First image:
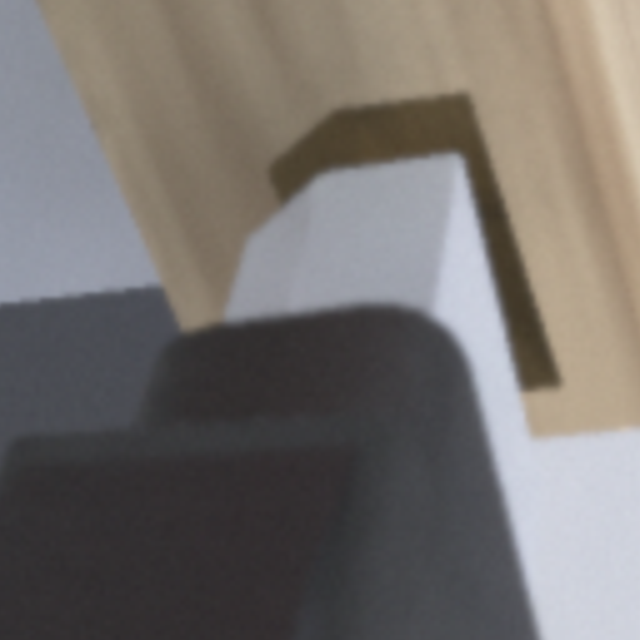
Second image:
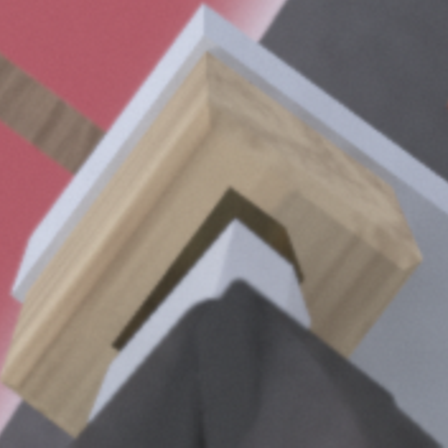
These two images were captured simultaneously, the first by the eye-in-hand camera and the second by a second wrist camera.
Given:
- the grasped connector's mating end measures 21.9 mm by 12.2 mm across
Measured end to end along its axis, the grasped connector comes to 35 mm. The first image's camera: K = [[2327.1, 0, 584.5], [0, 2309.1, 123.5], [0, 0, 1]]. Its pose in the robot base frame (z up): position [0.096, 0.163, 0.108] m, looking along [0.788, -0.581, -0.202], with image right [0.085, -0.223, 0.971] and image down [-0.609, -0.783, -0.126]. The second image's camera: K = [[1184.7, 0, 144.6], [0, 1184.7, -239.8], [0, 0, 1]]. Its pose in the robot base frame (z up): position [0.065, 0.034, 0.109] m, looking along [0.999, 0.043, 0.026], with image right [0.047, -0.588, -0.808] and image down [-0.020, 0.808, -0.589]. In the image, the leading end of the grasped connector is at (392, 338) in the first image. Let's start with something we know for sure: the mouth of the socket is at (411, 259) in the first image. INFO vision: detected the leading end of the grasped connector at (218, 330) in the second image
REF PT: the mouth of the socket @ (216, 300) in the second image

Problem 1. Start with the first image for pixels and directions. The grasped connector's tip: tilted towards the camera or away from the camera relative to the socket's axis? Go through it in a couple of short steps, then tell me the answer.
If it were straight, the grasped connector would be seen about 44° from end-on
It's seen about 34° from end-on
Its tail end leans 44 - 34 = 10° towards the camera, so its tip points away from the camera
Final answer: away

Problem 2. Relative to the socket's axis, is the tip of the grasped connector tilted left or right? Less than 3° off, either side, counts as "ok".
ok

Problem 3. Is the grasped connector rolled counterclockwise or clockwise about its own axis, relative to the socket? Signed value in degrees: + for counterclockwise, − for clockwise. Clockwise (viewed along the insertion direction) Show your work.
Across its tip, its midline runs from (284, 353) to (502, 323)
Matched to the socket, that would run from (285, 356) to (502, 320)
So it's rolled about 2° clockwise
Final answer: -2

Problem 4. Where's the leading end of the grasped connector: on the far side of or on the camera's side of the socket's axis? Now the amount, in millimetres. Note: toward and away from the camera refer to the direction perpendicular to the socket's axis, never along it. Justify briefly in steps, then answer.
The first image: tip at (392, 338), socket at (411, 259)
The second image: tip at (218, 330), socket at (216, 300)
Let g be the gap along the axis, d the offset away from the first image's camera, and s the offset to the right in the first image
s ≈ -0.1 mm
In the first image it looks 4.5 mm out along the axis: 0.67 g + 0.74 d = 4.5
In the second image it looks 2.9 mm out along the axis: 0.43 g - 0.42 d - 0.8 s = 2.9
Solving: g = 6.6 mm, d = 0.1 mm
Final answer: far side, 0.1 mm
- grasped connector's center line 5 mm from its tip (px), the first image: (382, 391)
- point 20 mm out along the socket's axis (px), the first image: (354, 520)
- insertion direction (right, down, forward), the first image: [0.08, -0.61, 0.79]
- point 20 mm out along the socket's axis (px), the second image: (219, 402)
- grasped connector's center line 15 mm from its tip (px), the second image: (195, 421)
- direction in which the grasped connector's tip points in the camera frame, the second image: [0.20, -0.08, 0.98]
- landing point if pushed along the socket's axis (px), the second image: (217, 300)
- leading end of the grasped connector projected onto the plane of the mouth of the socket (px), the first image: (410, 259)
